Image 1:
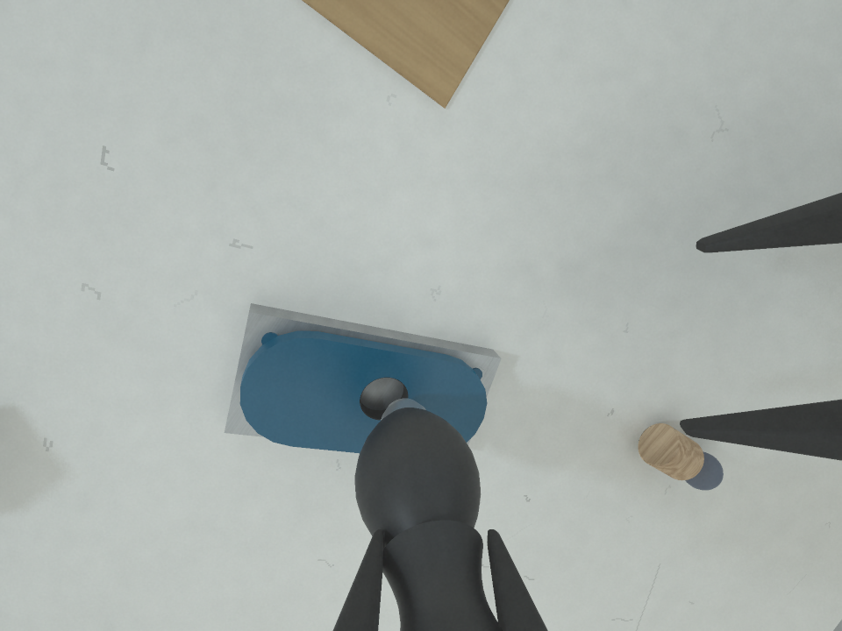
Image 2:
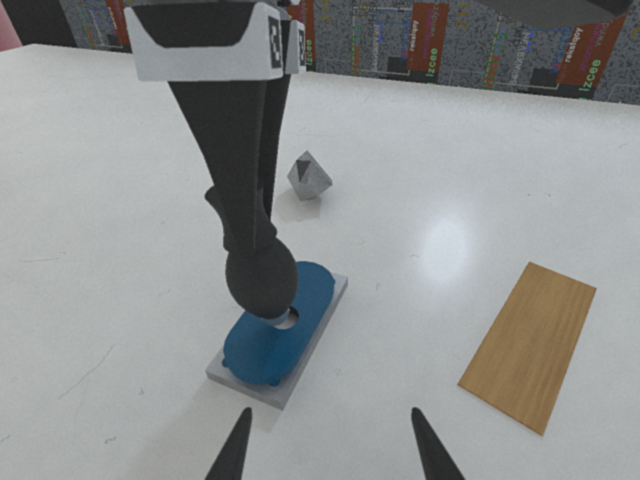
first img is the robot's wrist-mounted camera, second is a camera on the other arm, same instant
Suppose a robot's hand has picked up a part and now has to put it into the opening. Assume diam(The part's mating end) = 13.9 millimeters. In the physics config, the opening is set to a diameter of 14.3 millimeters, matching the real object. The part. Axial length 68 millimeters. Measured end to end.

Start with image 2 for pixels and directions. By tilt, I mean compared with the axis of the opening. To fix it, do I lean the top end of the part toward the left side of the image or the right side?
Right side

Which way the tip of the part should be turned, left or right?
It should be turned to the left.

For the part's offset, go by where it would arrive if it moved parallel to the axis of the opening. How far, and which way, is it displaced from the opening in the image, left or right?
3.5 mm left

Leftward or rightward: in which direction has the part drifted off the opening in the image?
Leftward

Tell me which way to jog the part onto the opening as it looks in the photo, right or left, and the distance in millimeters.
Right, 3.5 millimeters

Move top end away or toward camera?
toward

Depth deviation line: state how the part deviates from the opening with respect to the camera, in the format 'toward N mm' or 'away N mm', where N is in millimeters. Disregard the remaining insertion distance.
toward 3.8 mm

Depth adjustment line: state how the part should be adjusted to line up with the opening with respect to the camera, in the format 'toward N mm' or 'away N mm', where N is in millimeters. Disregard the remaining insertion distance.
away 3.8 mm

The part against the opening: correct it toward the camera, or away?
away
